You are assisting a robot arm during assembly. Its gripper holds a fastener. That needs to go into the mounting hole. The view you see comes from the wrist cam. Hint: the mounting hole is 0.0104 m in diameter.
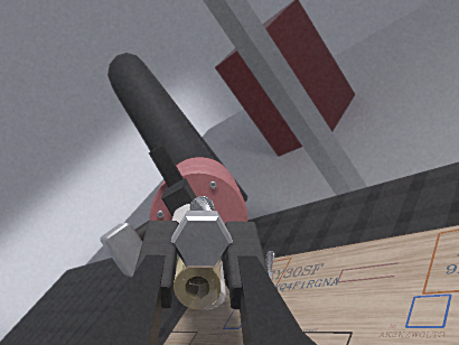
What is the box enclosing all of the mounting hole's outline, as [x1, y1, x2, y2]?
[185, 276, 209, 299]
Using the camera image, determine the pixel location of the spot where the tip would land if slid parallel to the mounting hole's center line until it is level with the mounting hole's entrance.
[202, 207]
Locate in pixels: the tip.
[202, 207]
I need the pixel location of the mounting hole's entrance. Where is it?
[197, 287]
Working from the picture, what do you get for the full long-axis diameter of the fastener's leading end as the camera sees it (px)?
24 px
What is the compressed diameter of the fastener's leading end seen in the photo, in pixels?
23 px
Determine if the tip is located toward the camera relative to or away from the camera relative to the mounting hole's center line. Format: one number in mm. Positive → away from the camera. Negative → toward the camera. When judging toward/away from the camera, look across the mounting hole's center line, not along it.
-34.7
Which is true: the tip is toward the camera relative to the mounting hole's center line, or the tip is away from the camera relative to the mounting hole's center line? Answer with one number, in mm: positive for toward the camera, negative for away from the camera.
34.7
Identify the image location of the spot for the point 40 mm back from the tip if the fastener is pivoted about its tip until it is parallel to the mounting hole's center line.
[201, 234]
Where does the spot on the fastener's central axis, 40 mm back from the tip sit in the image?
[201, 234]
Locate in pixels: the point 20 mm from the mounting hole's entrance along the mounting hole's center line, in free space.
[196, 308]
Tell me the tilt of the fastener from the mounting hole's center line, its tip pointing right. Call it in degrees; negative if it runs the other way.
0
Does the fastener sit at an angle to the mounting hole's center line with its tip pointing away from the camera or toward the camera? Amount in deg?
0 degrees
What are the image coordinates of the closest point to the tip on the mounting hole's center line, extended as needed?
[197, 288]
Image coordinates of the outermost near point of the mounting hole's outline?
[197, 276]
